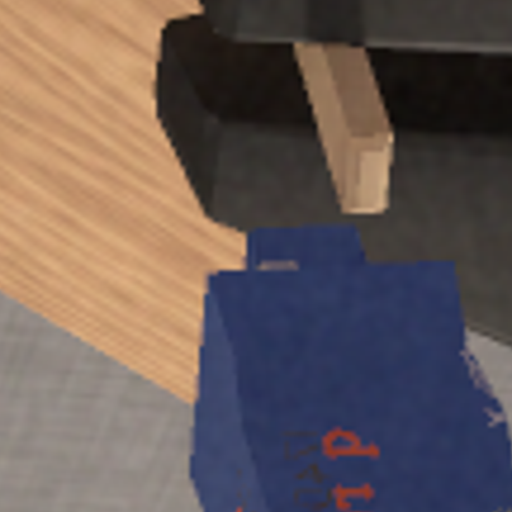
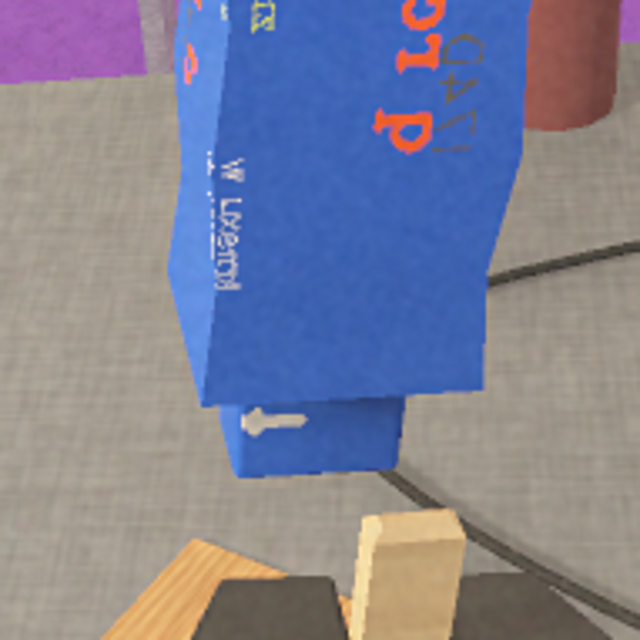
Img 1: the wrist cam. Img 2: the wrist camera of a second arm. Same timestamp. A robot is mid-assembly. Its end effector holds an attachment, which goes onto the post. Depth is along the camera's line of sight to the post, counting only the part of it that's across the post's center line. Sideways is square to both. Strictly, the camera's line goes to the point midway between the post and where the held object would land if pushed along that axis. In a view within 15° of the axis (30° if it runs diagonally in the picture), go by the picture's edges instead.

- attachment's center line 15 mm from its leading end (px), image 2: [324, 237]
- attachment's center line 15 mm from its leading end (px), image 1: [333, 433]
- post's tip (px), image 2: [415, 518]
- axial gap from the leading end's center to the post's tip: 2.8 mm
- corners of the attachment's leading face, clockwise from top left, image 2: [217, 415], [373, 406], [398, 472], [234, 482]
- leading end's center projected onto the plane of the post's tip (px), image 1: [287, 263]
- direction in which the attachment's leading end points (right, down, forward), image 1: [-0.05, -0.73, 0.68]
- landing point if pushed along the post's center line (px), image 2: [302, 478]
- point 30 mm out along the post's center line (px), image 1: [464, 482]
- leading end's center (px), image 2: [305, 443]
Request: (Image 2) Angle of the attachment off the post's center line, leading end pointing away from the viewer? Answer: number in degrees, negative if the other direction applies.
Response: 0
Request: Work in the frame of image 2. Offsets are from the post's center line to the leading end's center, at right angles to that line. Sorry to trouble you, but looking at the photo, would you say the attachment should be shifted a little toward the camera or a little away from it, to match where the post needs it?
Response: toward
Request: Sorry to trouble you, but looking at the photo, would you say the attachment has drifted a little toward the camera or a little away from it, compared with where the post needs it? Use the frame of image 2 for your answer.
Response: away
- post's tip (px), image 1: [369, 181]
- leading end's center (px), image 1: [294, 288]
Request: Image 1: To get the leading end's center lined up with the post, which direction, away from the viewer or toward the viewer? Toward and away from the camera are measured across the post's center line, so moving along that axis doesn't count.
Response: toward
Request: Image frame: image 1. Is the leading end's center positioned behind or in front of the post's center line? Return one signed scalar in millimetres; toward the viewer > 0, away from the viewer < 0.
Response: -4.3
